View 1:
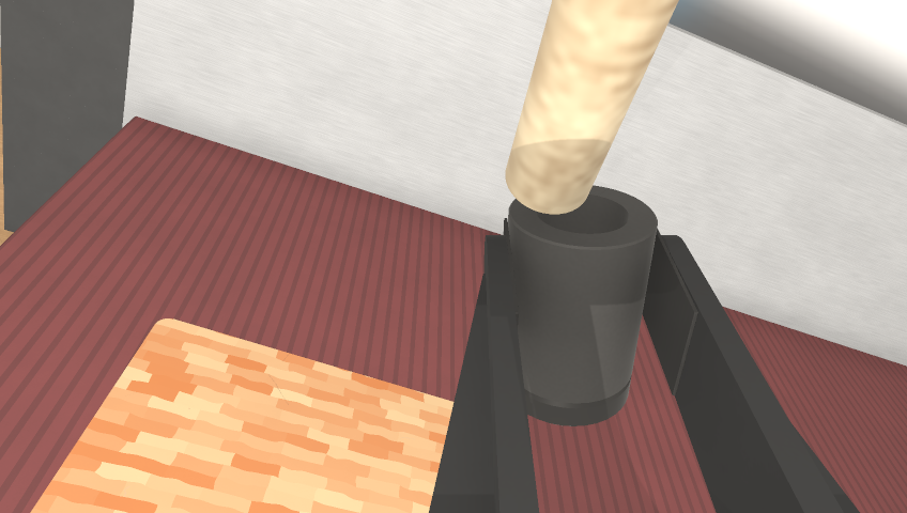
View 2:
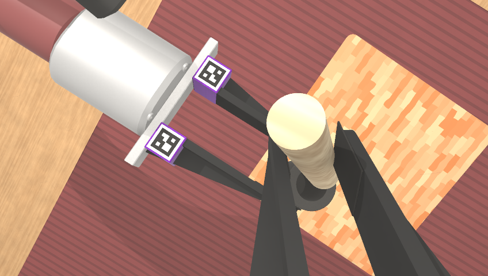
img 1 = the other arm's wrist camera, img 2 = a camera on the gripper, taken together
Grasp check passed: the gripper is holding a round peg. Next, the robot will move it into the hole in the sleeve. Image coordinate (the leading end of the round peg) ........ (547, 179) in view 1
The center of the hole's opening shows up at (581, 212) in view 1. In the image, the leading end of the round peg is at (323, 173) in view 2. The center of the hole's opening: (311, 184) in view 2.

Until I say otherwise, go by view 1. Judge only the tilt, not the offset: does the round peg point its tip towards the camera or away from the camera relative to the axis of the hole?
away
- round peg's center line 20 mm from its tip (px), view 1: (574, 106)
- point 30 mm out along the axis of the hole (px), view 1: (597, 62)
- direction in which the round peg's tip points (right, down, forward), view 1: [-0.12, 0.54, 0.84]
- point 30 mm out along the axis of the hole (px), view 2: (334, 186)
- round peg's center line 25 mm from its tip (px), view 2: (319, 165)
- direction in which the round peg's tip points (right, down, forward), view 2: [0.29, 0.26, 0.92]
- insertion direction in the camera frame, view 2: [-0.18, 0.11, 0.98]
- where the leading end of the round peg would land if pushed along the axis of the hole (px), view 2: (318, 173)
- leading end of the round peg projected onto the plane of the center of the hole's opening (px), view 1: (545, 211)
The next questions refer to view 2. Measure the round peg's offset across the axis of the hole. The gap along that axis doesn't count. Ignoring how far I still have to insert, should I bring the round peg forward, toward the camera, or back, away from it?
I should bring it forward.
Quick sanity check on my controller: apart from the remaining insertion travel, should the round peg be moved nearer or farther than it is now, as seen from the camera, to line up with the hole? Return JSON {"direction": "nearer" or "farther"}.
{"direction": "nearer"}
